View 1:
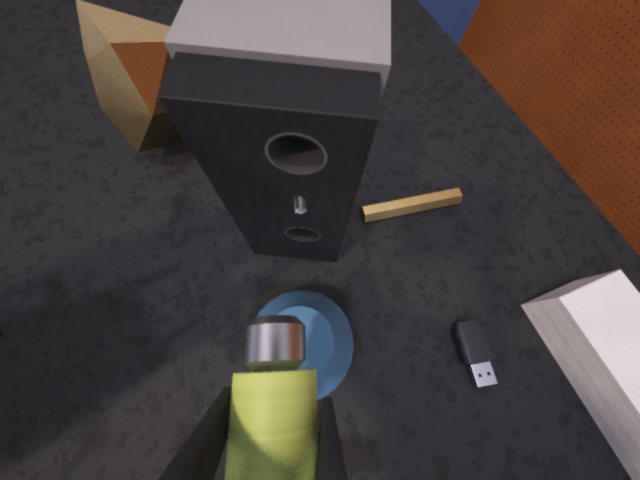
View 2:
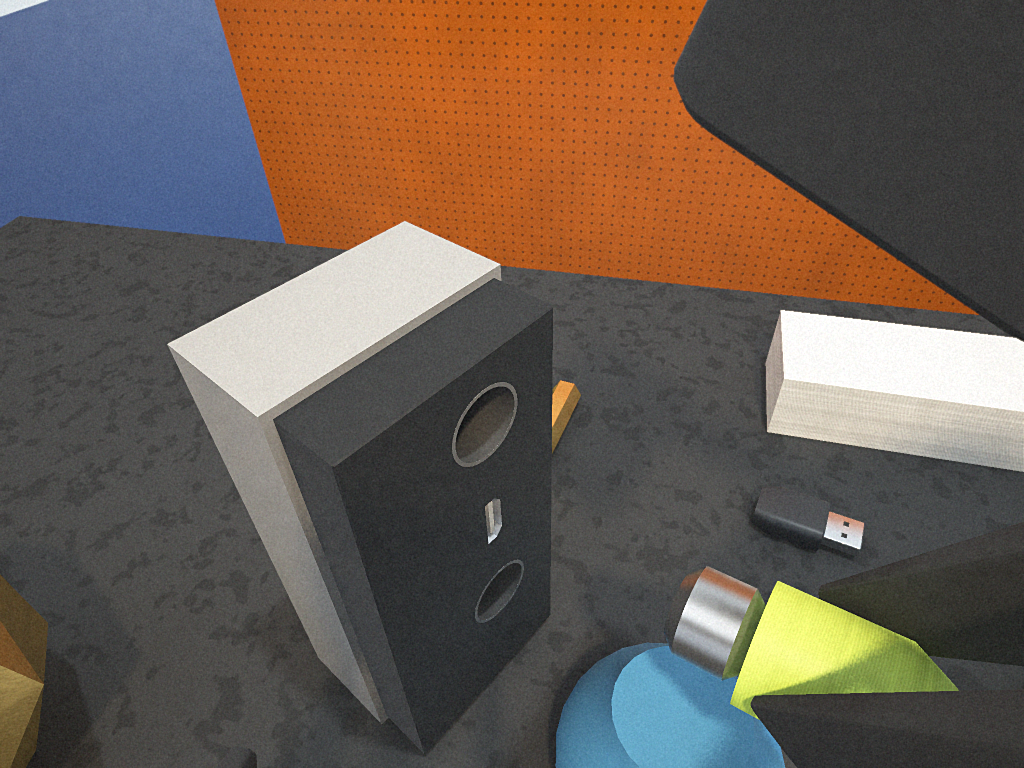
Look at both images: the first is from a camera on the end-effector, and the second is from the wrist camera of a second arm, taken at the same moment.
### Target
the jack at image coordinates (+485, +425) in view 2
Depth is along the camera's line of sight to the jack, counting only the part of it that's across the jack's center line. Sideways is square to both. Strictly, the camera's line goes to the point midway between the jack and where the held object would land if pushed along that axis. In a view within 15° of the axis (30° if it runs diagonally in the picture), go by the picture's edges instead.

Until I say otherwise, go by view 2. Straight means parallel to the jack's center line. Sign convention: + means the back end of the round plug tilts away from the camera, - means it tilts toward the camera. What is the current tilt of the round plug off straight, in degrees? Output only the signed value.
+2
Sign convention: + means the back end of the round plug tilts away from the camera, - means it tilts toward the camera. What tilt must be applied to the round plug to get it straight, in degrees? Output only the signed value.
-2
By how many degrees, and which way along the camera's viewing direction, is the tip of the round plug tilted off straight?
2° toward the camera
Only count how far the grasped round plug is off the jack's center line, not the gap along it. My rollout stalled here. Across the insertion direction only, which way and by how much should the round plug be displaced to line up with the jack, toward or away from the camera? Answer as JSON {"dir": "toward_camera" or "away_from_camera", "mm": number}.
{"dir": "toward_camera", "mm": 13}
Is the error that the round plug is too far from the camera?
Yes
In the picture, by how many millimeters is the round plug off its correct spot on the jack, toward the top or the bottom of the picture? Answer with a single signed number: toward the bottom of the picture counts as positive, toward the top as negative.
+8 mm
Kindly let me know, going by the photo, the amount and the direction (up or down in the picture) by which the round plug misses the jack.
Down, 8 mm
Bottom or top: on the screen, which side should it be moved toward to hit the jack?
top
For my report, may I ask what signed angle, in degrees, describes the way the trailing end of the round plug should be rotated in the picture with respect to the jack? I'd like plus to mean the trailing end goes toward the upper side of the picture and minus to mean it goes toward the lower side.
-8°
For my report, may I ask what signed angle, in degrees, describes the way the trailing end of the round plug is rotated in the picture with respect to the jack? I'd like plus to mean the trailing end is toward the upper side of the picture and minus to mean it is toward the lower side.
+8°
